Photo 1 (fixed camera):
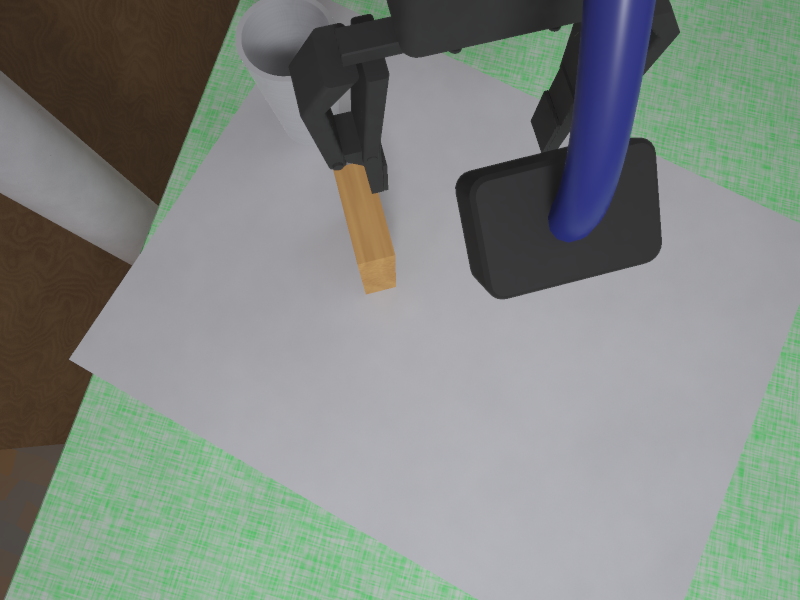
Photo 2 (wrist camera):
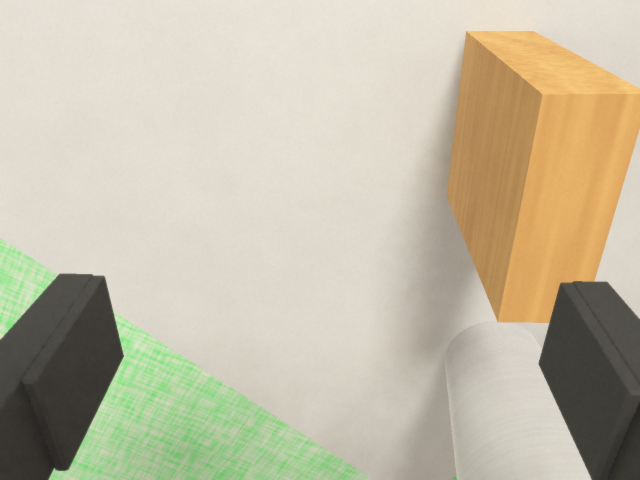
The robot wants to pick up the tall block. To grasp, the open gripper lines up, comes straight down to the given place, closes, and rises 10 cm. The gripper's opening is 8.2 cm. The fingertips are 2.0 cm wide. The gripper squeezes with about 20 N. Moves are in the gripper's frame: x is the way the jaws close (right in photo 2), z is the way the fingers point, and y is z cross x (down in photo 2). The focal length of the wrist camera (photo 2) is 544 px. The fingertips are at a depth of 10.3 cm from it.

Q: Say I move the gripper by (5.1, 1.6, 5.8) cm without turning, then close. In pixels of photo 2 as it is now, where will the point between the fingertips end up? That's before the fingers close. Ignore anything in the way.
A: (503, 242)

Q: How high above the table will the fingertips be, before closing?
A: 5.2 cm

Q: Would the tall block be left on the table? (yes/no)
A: no
